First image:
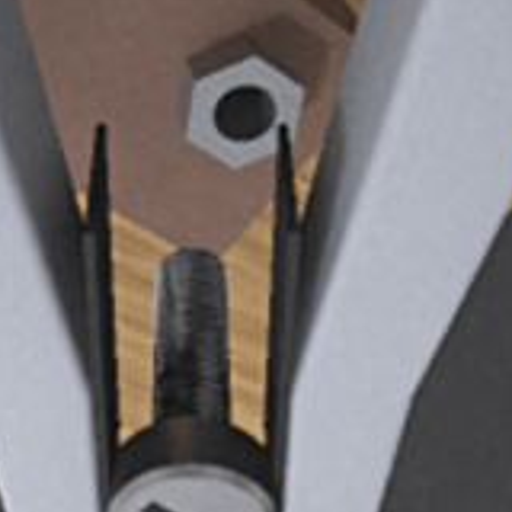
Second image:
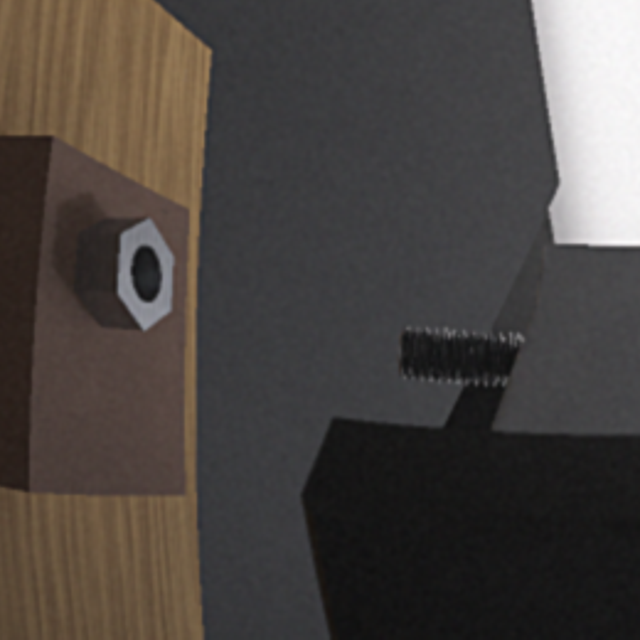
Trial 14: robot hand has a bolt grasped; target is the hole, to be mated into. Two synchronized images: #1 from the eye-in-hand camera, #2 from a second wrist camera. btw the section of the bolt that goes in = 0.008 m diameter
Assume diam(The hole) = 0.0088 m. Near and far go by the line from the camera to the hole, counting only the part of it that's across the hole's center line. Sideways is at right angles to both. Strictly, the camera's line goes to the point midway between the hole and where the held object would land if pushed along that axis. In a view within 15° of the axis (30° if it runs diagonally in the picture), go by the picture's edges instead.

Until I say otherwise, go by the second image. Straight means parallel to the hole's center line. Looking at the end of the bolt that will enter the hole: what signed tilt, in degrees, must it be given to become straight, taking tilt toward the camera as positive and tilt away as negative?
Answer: -7°

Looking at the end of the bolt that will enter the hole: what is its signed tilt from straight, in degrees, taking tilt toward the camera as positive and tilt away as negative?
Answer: 7°

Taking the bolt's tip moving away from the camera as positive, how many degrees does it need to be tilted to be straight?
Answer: 7°

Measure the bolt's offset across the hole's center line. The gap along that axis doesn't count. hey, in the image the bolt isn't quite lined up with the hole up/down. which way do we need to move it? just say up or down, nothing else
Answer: up

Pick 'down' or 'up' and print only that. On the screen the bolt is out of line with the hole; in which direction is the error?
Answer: down

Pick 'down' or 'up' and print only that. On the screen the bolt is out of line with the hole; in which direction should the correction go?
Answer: up

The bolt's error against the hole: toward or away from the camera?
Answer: Away

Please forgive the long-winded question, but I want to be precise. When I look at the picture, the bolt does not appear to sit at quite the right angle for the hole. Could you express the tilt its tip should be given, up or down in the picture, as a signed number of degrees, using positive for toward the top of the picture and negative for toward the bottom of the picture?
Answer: -7°

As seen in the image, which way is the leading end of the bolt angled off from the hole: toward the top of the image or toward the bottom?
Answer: top
